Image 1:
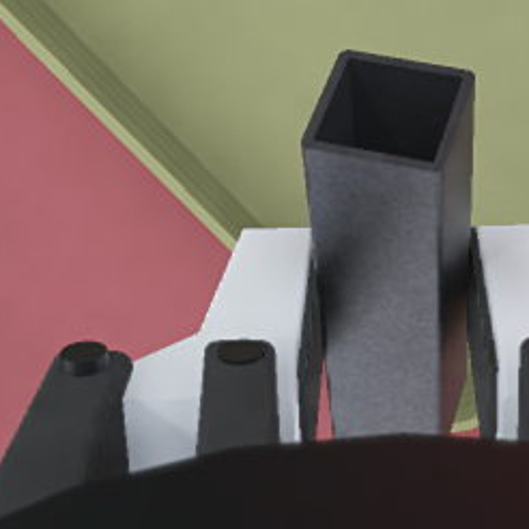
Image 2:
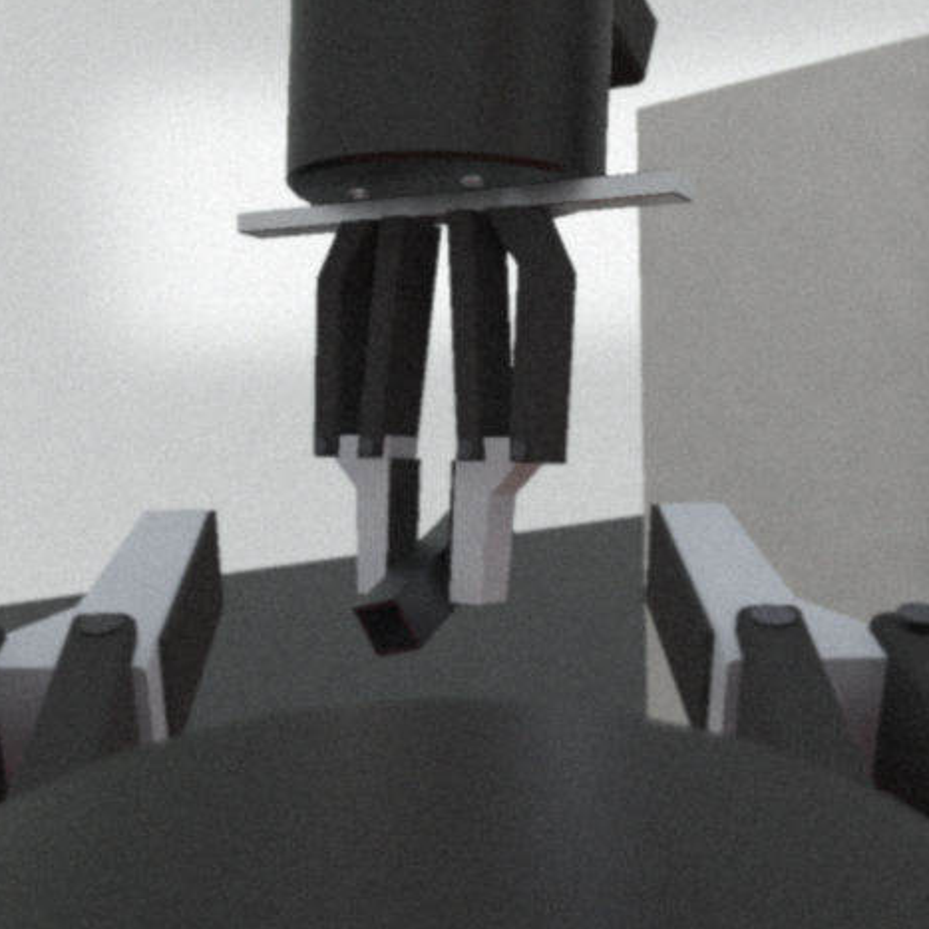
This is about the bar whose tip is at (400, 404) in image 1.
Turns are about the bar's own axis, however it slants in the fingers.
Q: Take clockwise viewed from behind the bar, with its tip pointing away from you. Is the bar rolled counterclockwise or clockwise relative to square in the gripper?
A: Clockwise
